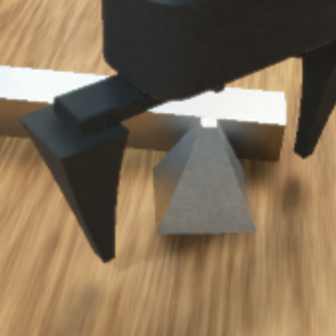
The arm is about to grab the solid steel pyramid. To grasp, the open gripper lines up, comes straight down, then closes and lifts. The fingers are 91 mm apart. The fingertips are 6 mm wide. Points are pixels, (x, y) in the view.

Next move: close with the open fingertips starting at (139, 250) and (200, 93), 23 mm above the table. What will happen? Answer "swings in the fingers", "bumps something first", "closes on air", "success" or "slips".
slips
